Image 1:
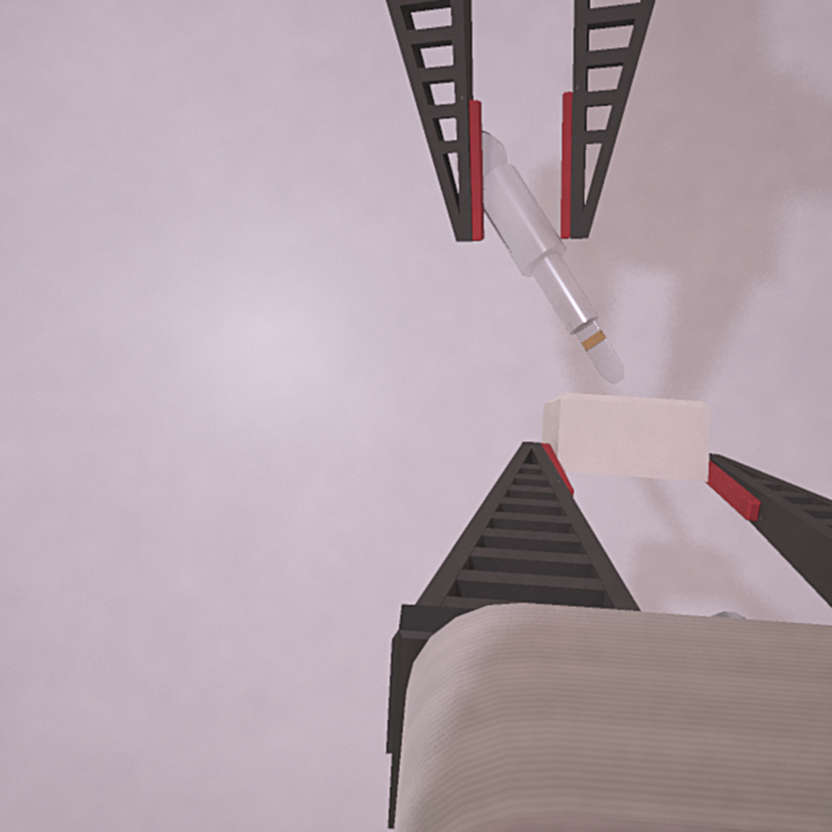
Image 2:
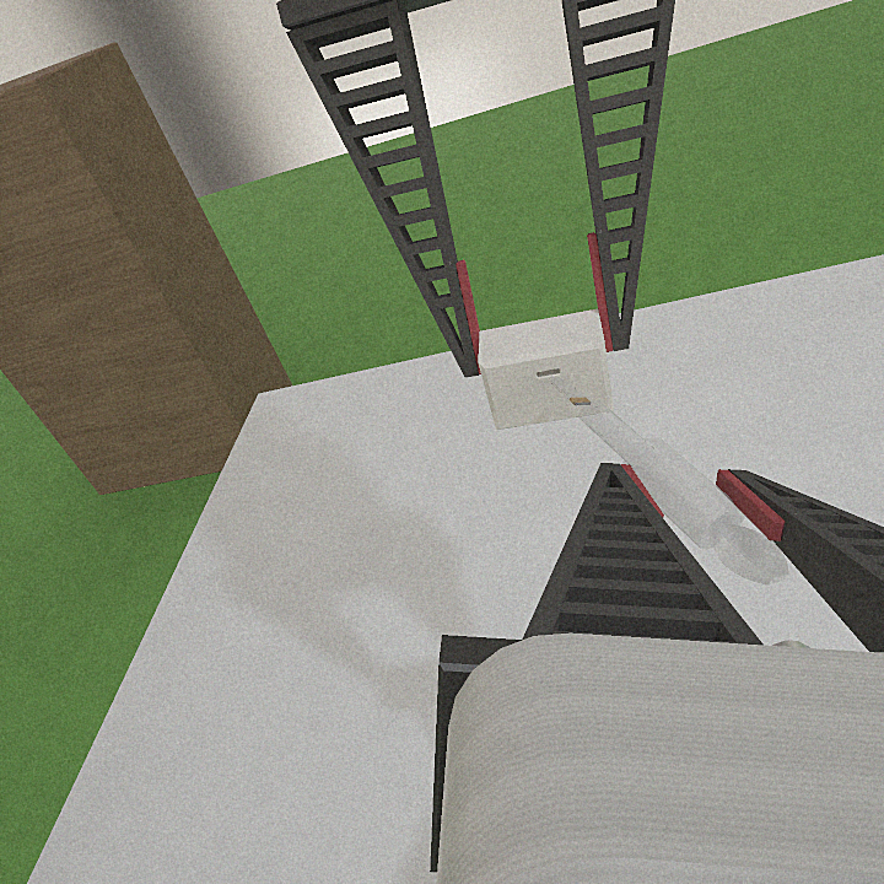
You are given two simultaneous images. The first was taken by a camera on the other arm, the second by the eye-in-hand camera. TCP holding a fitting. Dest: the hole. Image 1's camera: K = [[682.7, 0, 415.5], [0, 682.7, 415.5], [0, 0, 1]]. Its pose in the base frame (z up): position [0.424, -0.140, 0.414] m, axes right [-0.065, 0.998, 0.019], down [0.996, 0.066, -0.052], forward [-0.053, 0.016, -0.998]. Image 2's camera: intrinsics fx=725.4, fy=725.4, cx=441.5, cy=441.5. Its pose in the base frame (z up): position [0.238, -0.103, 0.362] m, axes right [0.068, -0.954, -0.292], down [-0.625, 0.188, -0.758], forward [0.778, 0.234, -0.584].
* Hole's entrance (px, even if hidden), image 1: x=623, y=398
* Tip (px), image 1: x=619, y=381
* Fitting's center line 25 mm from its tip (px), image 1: x=566, y=296
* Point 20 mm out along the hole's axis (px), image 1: x=627, y=316
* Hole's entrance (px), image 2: x=548, y=373
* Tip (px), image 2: x=553, y=377
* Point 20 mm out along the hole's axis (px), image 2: x=552, y=416
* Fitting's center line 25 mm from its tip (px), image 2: x=612, y=430
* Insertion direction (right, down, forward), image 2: [0.07, -0.62, 0.78]
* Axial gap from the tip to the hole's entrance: 4 mm
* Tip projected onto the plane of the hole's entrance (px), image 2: x=552, y=369
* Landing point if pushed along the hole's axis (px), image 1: x=618, y=397
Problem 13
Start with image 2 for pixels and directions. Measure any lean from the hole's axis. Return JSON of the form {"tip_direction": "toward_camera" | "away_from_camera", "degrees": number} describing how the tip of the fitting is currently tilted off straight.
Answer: {"tip_direction": "toward_camera", "degrees": 9.4}
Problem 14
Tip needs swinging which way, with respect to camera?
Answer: Away from the camera.
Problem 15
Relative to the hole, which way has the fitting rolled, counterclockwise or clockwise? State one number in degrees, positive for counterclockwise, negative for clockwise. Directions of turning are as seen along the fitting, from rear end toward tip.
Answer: -33.0
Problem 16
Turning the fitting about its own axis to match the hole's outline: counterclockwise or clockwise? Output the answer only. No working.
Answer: Counterclockwise
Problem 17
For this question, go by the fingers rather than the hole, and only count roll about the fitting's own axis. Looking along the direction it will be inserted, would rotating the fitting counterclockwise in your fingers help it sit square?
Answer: Yes
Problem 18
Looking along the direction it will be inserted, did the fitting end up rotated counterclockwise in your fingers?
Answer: No
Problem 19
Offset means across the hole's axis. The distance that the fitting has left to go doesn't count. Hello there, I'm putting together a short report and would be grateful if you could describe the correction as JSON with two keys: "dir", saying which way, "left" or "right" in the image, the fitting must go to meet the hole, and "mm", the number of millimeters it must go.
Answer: {"dir": "left", "mm": 1}
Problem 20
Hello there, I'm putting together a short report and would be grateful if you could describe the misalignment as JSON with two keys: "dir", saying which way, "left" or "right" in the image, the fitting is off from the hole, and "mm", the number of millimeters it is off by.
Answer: {"dir": "right", "mm": 1}
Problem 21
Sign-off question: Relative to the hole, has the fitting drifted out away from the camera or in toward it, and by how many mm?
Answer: In toward the camera, 1 mm
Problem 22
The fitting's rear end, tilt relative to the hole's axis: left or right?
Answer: Right
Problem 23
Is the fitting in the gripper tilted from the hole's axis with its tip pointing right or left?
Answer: Left
